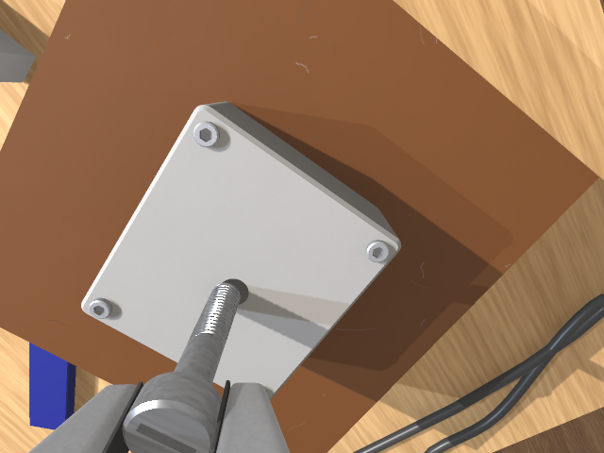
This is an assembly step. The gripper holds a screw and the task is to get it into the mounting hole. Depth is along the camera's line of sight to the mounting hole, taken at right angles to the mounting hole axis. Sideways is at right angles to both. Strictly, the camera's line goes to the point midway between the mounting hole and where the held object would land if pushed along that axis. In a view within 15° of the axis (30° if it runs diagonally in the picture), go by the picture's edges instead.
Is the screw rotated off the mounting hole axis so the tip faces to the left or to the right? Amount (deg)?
Right, 1.1°
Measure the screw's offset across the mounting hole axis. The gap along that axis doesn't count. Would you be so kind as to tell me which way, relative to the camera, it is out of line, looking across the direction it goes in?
Away from the camera
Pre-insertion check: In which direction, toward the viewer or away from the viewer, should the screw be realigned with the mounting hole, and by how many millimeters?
Toward the viewer, 1 mm
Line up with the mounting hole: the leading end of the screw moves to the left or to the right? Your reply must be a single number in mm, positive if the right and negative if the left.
+2
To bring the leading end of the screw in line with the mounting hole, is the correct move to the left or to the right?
Right
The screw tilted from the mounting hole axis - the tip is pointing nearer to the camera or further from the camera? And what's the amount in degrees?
Nearer, 0.5°
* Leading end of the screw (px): (226, 294)
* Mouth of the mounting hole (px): (233, 292)
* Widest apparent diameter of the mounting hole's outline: 30 px
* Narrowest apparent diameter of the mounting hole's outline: 26 px
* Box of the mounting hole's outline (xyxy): [218, 278, 248, 305]
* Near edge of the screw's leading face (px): (230, 283)
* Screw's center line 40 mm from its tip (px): (179, 411)
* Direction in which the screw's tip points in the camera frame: [0.02, -0.34, 0.94]
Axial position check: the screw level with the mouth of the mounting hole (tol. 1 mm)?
Yes
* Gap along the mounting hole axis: 0 mm
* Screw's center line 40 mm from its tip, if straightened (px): (184, 411)
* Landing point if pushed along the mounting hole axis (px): (226, 294)
